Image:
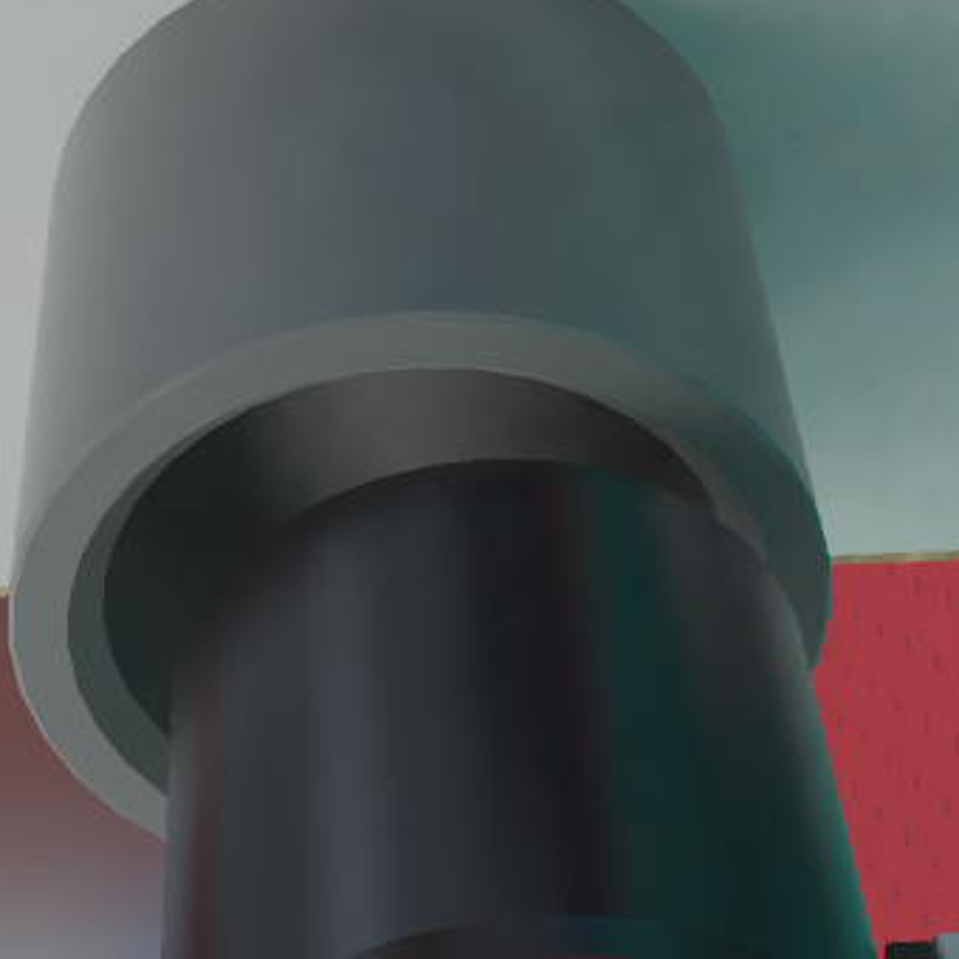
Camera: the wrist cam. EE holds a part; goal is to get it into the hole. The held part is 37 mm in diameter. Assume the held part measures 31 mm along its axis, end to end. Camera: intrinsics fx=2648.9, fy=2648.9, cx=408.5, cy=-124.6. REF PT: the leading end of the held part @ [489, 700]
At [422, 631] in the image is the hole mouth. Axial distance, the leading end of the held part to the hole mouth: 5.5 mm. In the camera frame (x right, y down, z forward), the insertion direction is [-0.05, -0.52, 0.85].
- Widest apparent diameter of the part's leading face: 633 px
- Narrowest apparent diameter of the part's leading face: 453 px
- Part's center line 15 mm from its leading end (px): [510, 915]
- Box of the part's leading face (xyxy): [172, 459, 804, 915]
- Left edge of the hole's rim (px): [104, 656]
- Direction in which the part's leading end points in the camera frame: [-0.05, -0.49, 0.87]
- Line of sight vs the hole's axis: 48 deg
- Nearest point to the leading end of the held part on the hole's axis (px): [426, 703]
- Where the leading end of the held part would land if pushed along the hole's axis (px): [483, 628]
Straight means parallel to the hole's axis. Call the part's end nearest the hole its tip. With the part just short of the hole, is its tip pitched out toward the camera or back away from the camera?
Back away from the camera
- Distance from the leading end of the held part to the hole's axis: 0.004 m
